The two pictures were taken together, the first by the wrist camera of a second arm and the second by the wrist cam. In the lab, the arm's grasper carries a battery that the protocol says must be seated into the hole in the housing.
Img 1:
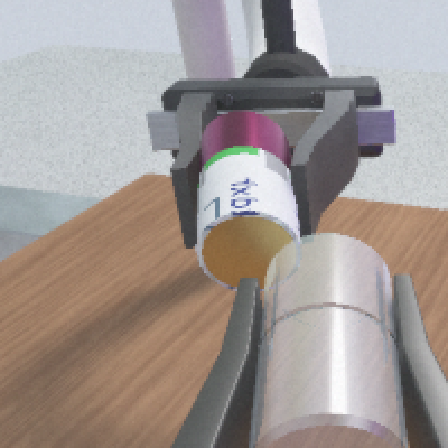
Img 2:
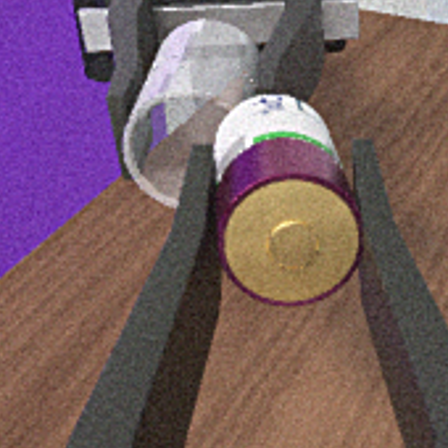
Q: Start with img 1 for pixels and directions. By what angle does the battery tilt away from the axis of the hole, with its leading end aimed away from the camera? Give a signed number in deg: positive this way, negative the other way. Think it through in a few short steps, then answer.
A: Leading end at (250, 254)
50 mm back along its center line: (245, 151)
If it were straight, that would be at (262, 160)
The difference has a component of 8.0 px nearer to the camera
At about 3.06 px/mm, that's 8.0 / 3.06 = 2.6 mm
Its rear end leans asin(2.6 / 50) = 3° that way, so its leading end points further from the camera
So: 3
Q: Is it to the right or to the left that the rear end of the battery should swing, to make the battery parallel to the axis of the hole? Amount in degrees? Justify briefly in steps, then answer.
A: Leading end at (250, 254)
50 mm back along its center line: (245, 151)
If it were straight, that would be at (262, 160)
The difference has a component of 16.7 px to the left
At about 3.45 px/mm, that's 16.7 / 3.45 = 4.8 mm
Its rear end leans asin(4.8 / 50) = 6° that way, so its leading end points to the right
So: 6 deg right
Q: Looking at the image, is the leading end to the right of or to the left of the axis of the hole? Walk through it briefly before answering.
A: Leading end at (250, 254), hole at (329, 285)
Gap along the axis ≈ 9.3 mm
Pushed straight in, it lands at (247, 276)
Its miss has a component of 82.2 px to the left
Scale that way ≈ 4.11 px/mm
Offset = 82.2 / 4.11 = 20.0 mm
So: left
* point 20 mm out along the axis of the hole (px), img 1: (329, 241)
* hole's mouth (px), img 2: (191, 153)
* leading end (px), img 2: (273, 150)
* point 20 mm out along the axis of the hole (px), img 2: (182, 190)
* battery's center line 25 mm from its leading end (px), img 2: (282, 190)
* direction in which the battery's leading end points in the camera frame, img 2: [-0.21, -0.44, 0.87]
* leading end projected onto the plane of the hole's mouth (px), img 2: (274, 134)
